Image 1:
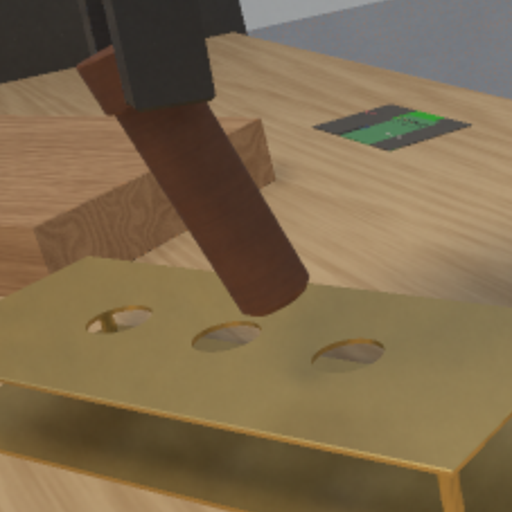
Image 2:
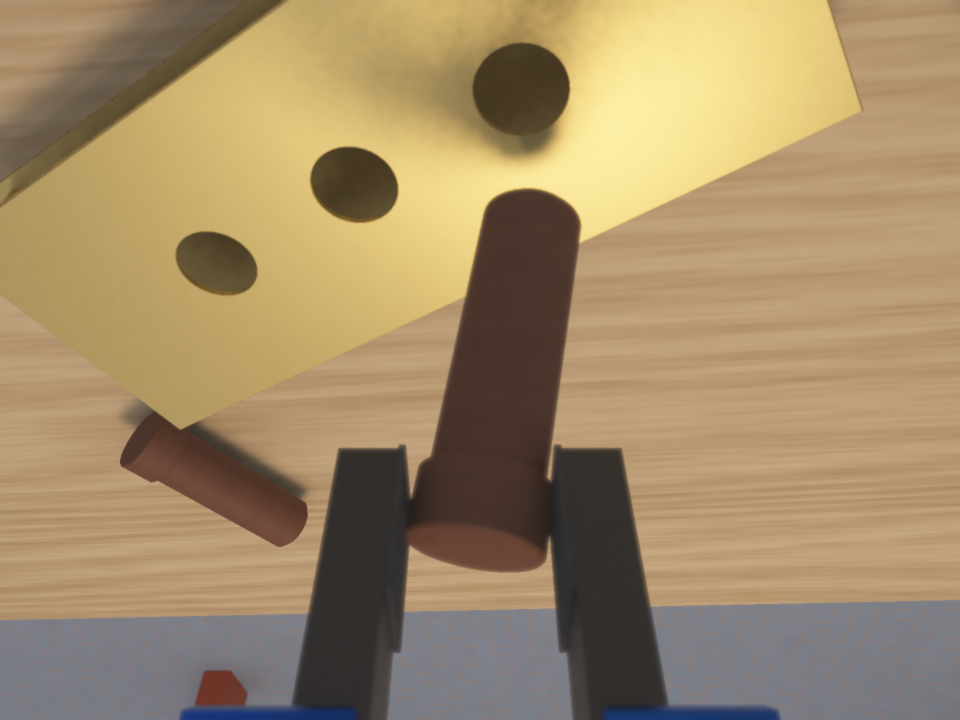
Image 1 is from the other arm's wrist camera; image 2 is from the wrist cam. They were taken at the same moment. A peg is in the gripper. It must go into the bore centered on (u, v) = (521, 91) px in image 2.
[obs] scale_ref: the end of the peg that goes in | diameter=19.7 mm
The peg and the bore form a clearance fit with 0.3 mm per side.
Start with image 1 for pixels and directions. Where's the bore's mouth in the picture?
(347, 355)
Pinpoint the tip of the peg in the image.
(279, 299)
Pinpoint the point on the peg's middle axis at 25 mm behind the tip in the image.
(226, 214)
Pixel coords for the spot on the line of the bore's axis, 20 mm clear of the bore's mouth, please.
(332, 288)
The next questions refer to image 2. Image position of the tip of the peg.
(533, 215)
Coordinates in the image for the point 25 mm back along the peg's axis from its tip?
(514, 318)
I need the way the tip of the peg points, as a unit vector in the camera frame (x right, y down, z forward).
[0.17, -0.86, 0.49]
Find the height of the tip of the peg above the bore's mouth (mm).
22.4
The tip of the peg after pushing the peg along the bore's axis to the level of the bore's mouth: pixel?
(531, 156)
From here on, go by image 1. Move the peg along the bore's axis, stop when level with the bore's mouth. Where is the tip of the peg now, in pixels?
(298, 376)
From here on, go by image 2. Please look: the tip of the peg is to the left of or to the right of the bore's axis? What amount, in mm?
2.0 mm right
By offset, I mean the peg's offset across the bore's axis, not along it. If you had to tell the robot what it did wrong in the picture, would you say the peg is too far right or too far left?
I'd say it's too far right.
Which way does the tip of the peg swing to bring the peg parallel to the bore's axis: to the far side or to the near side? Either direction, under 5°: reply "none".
far side
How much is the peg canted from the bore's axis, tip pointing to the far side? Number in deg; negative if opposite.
-15
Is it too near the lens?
No
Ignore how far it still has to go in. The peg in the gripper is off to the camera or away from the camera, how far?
Away from the camera, 15.3 mm.
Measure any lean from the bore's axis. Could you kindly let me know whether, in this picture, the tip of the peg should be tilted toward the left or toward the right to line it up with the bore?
The tip should be tilted toward the left.
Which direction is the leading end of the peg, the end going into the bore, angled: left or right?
right
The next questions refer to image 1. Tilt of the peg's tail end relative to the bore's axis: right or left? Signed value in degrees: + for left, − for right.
+17
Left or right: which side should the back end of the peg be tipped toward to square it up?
Right
